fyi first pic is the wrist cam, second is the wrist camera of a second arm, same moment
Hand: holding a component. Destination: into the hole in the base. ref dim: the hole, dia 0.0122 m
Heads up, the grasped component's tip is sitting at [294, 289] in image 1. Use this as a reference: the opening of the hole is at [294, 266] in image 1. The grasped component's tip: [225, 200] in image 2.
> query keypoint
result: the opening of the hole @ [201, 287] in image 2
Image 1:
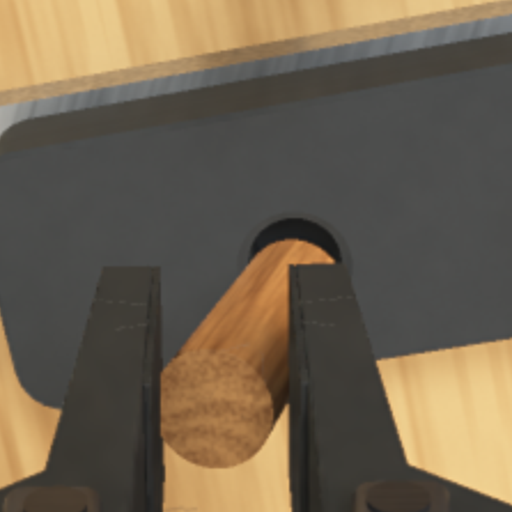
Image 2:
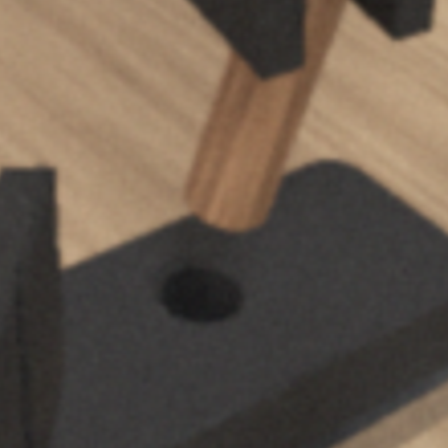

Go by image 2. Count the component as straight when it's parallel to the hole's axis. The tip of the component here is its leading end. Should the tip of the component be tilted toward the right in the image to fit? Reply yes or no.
yes
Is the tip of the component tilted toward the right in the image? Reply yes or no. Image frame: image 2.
no
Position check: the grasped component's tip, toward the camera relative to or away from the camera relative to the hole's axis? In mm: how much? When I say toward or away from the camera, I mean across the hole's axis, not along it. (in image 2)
5 mm toward
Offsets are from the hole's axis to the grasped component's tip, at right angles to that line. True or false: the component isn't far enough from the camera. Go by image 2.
True
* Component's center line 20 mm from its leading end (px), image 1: [257, 342]
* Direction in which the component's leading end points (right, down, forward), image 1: [0.22, -0.13, 0.97]
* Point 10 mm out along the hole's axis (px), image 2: [206, 231]
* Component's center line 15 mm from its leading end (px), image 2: [257, 112]
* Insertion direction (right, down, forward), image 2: [-0.09, 0.89, 0.45]
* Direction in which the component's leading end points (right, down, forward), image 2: [-0.29, 0.84, 0.46]
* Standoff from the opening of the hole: 19 mm
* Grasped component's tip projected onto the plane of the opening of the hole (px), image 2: [215, 311]
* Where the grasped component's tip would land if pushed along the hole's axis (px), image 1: [298, 227]
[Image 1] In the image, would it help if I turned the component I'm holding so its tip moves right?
No
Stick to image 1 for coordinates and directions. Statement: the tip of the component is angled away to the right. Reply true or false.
true
